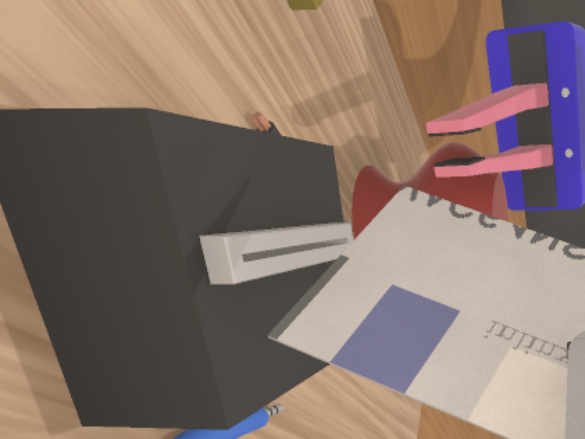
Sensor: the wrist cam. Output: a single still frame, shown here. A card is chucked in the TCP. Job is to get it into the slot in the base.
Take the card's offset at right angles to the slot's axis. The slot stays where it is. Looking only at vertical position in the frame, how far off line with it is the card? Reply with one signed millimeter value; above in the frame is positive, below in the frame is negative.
-1 mm

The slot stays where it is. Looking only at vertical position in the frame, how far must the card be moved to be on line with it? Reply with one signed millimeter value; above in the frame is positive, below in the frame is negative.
+1 mm
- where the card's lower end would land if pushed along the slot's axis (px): (254, 252)
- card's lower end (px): (342, 253)
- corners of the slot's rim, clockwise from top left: (243, 254), (346, 237), (347, 243), (245, 262)
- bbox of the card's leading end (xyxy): [270, 188, 401, 332]
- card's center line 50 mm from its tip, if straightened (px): (551, 254)
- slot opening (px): (304, 247)
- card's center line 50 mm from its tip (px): (533, 326)

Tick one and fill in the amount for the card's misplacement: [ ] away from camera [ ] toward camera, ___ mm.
Toward camera, 23 mm

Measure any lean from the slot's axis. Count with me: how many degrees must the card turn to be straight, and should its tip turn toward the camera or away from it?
11 degrees, toward the camera.

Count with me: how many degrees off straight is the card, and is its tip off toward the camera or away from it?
11 degrees, away from the camera.
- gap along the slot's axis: 22 mm

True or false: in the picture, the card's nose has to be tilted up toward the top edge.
False

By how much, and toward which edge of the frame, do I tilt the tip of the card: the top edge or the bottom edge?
18° toward the bottom edge

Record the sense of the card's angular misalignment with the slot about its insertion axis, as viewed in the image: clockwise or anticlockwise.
anticlockwise

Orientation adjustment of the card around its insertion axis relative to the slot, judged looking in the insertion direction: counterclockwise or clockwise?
clockwise
